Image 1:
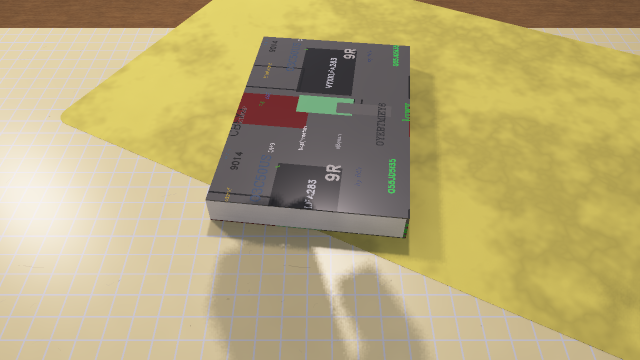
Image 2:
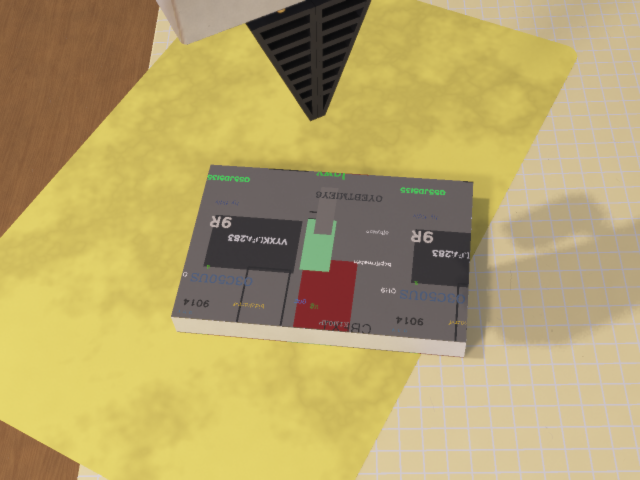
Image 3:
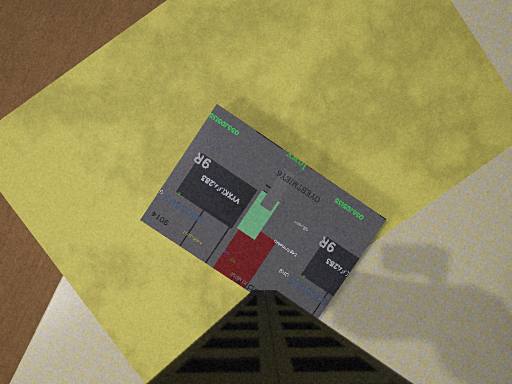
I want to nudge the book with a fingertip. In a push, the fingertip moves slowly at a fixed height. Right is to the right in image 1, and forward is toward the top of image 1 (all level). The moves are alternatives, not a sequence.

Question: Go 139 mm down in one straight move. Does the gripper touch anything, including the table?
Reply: No.

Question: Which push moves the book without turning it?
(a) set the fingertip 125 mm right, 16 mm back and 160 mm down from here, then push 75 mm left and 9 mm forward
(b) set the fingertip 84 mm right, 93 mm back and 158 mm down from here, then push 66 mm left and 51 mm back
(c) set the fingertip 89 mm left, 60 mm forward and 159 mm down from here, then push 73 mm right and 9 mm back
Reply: (a)

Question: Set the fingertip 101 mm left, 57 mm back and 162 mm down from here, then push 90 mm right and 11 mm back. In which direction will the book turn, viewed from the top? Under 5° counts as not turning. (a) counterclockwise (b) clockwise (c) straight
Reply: a

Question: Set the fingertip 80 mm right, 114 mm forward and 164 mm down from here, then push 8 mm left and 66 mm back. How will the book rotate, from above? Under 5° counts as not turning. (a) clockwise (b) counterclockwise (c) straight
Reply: a

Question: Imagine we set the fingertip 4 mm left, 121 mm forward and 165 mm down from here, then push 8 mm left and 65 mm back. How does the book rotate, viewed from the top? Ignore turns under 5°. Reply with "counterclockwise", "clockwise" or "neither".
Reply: counterclockwise

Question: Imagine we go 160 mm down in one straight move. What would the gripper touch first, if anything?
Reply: The book

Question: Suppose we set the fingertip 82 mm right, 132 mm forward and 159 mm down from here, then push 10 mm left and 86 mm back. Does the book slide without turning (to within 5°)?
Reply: No

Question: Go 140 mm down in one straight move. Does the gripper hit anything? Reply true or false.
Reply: false

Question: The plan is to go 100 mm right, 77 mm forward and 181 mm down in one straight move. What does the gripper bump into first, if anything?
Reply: The book

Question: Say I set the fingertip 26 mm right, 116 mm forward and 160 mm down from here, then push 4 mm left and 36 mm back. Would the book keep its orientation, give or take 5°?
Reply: Yes
